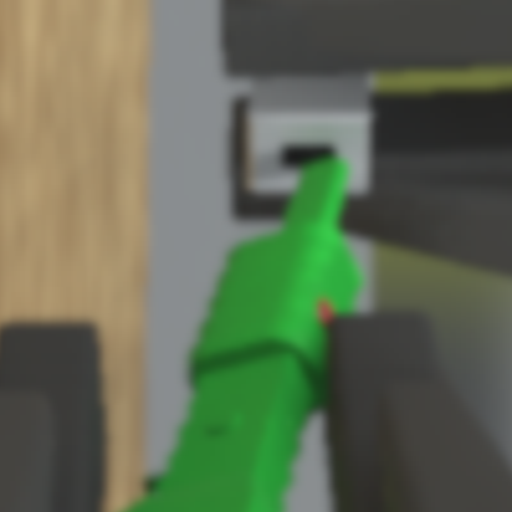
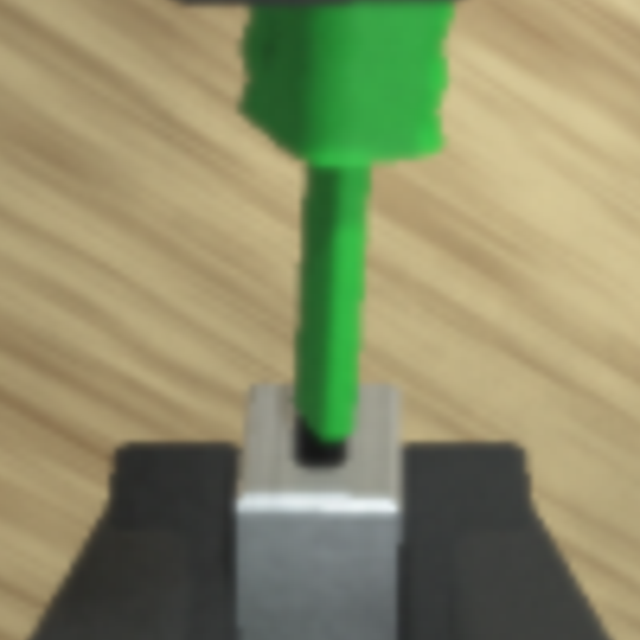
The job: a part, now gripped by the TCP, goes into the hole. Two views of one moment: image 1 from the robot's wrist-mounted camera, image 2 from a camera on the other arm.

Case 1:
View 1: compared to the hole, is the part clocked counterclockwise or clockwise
counterclockwise
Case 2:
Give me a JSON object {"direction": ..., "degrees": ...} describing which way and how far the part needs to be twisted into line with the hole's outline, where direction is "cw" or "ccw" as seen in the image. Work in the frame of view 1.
{"direction": "cw", "degrees": 26.2}
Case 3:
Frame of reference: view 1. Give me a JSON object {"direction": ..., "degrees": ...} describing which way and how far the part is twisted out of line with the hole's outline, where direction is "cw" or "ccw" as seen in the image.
{"direction": "ccw", "degrees": 26.2}
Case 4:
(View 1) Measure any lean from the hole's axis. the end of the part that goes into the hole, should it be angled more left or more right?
left
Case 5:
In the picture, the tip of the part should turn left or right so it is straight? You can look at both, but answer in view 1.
left
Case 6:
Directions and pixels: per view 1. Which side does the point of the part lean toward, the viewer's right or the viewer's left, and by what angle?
The viewer's right, 8.3°
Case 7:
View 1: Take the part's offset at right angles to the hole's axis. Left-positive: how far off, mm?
-1.3 mm
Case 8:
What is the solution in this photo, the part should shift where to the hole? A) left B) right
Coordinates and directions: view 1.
A
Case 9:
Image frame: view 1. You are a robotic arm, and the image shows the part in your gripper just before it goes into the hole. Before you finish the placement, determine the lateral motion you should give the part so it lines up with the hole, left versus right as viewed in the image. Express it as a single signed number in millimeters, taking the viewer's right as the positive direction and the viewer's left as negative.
-1.3 mm
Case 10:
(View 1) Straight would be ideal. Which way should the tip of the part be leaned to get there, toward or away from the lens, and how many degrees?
Toward the lens, 2.2°
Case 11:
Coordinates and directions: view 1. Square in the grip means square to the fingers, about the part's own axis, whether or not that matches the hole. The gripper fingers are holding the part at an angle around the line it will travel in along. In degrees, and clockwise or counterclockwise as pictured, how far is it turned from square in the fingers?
25.7 degrees, counterclockwise
